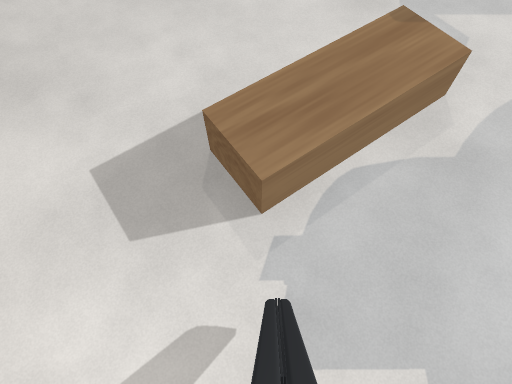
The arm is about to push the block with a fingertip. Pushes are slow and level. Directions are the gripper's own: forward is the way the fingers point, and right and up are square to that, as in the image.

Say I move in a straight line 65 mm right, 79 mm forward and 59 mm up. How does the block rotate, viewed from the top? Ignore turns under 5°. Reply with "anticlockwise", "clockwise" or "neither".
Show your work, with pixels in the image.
The push goes from (277, 305) to (420, 71).
In the image, it goes mostly up.
The center of mass is at (338, 101). Projected to the push's height, it's at (337, 105).
The push's line passes right of the center of mass.
Pushing up, right of the center of mass, turns it counterclockwise.
Answer: anticlockwise
